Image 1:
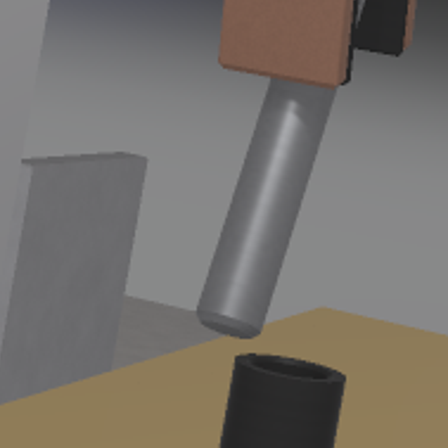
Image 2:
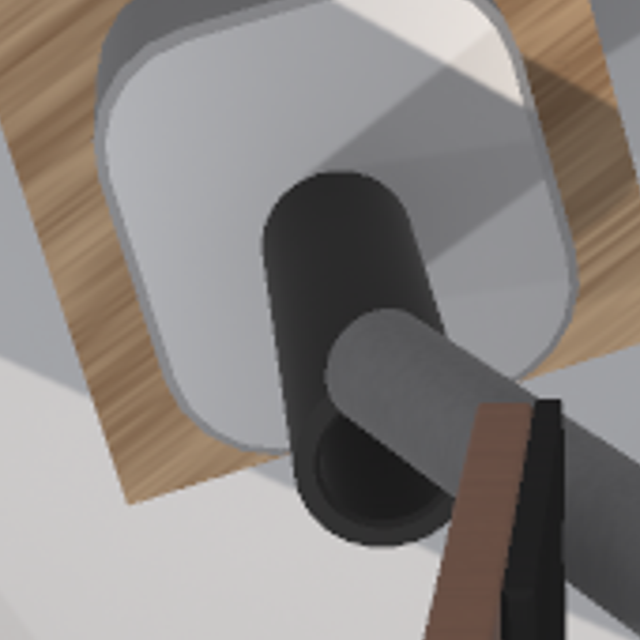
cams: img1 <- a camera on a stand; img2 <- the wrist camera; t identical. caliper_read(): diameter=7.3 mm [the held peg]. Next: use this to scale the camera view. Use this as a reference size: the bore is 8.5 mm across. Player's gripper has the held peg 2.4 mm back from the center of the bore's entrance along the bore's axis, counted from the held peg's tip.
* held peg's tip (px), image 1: (225,330)
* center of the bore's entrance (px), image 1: (290,367)
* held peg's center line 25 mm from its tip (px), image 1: (294,114)
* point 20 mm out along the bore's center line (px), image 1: (323,181)
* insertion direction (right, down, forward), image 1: [-0.17, 0.98, 0.02]
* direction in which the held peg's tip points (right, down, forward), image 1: [-0.30, 0.90, -0.31]
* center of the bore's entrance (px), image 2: (387,460)
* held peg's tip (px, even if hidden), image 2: (374,361)
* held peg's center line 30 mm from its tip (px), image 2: (619,533)
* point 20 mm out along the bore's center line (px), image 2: (418,594)
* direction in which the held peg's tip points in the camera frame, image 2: [-0.54, -0.19, 0.82]
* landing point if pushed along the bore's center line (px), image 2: (371,348)
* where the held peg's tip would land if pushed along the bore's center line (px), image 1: (221,352)
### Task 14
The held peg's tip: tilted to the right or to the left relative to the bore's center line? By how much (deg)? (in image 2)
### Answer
left, 20°
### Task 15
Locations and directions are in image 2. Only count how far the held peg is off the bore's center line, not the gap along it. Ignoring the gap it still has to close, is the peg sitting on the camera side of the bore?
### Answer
Yes
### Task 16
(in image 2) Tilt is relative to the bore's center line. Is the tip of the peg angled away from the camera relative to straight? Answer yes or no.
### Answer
no
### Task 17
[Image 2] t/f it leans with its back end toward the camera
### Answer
false
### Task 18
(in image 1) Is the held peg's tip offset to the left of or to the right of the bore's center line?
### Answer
left
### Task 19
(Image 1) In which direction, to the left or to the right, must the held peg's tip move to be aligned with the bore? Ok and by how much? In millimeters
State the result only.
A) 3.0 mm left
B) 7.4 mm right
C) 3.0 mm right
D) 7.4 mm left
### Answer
B
